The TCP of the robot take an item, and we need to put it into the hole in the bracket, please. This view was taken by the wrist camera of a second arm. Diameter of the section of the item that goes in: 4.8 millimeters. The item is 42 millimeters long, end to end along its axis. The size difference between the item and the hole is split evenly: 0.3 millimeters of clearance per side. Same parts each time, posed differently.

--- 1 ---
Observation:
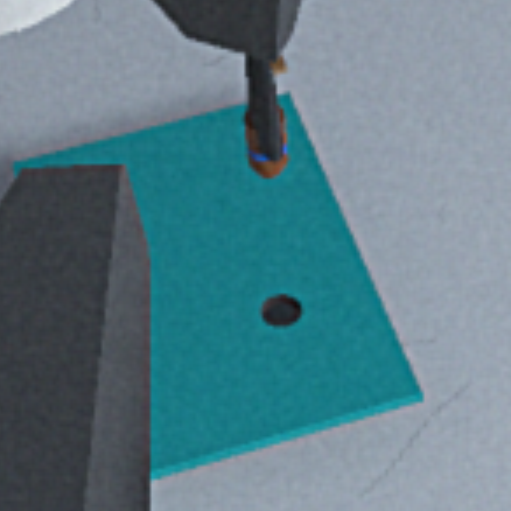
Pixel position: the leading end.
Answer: (268, 168)
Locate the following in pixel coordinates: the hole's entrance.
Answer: (281, 310)
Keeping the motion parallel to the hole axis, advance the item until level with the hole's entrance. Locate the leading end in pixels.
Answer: (281, 310)
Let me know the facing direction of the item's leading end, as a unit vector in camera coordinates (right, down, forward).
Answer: [0.00, 0.63, 0.78]

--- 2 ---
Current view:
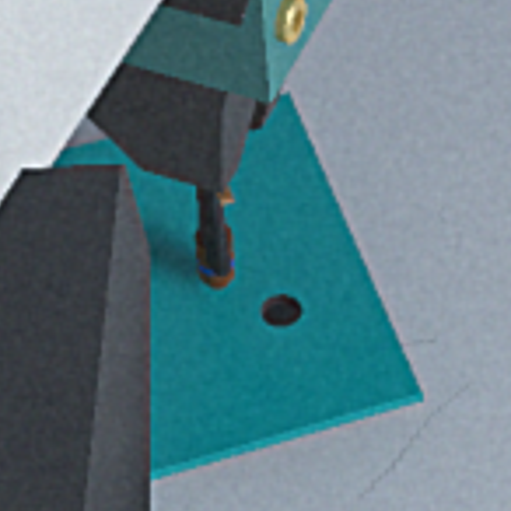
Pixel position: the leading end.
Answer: (217, 280)
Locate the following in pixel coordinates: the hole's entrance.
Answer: (281, 310)
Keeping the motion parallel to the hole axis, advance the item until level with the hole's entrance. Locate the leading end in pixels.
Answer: (217, 281)
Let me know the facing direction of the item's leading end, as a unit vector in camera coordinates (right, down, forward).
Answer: [-0.02, 0.64, 0.77]

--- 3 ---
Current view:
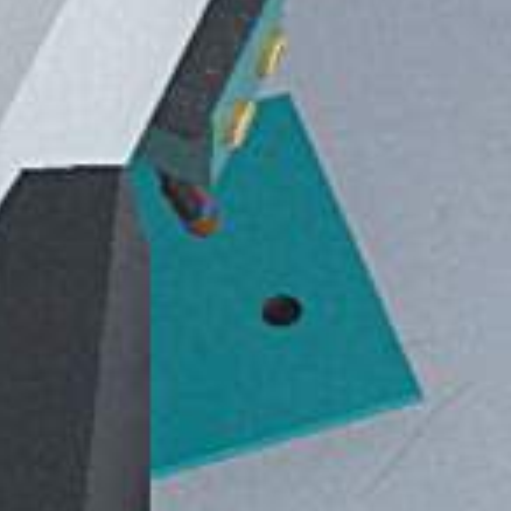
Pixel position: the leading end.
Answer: (206, 228)
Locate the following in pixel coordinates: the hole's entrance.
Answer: (281, 310)
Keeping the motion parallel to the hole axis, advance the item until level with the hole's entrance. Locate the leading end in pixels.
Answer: (214, 291)
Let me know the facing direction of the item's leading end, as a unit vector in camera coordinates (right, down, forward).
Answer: [0.31, 0.61, 0.73]
